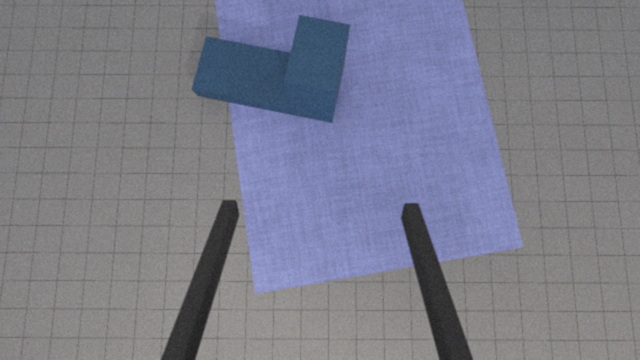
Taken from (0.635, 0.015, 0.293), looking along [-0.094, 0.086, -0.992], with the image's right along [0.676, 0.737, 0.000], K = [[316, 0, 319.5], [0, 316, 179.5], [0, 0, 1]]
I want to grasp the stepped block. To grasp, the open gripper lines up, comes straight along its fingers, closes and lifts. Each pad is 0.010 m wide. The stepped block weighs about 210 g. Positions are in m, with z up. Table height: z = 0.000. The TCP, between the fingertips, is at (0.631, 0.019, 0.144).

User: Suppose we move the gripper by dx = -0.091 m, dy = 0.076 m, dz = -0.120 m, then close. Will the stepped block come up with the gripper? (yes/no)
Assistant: yes
